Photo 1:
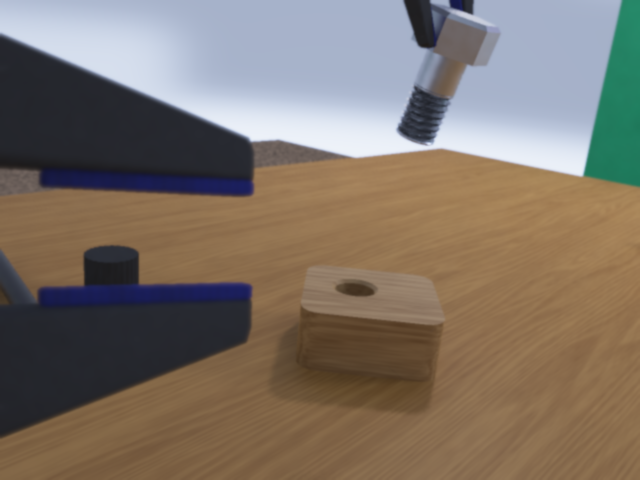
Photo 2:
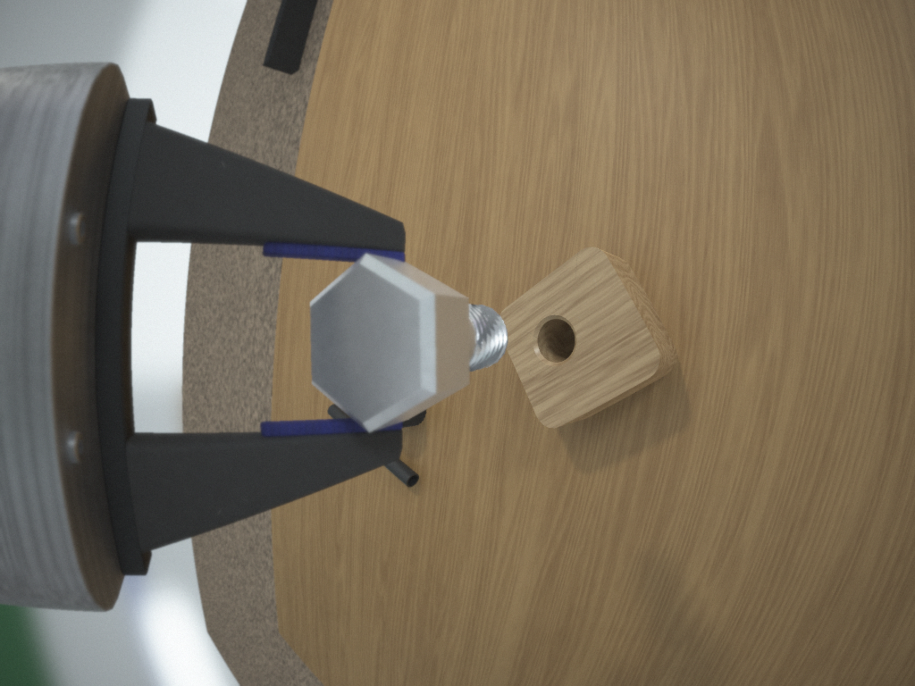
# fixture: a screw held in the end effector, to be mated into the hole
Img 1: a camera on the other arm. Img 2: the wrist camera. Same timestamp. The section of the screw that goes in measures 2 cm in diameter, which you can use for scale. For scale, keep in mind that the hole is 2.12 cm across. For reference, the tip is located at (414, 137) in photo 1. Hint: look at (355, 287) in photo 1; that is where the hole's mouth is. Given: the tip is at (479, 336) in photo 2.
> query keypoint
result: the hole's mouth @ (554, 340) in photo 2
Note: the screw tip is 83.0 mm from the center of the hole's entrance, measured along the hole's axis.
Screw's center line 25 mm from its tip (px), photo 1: (434, 87)
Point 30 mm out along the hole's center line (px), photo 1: (361, 233)
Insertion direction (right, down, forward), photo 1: [-0.09, 0.95, 0.30]
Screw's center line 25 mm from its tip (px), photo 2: (440, 339)
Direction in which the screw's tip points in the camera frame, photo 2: [0.45, -0.03, 0.89]
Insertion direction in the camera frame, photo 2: [0.68, 0.01, 0.73]
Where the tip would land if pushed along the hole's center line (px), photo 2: (594, 339)
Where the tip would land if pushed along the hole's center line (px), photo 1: (392, 298)
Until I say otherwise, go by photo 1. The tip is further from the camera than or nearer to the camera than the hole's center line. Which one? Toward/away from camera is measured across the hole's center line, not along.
Nearer
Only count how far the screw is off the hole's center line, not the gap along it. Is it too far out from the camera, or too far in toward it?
Too far in toward the camera, 9 mm.
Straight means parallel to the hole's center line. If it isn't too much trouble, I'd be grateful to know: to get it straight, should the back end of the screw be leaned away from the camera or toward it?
Away
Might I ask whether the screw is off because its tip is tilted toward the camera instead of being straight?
No
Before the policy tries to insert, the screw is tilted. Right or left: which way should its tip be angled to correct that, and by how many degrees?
Right, 14 degrees
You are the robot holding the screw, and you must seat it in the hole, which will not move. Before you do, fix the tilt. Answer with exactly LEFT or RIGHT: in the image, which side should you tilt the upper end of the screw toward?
LEFT
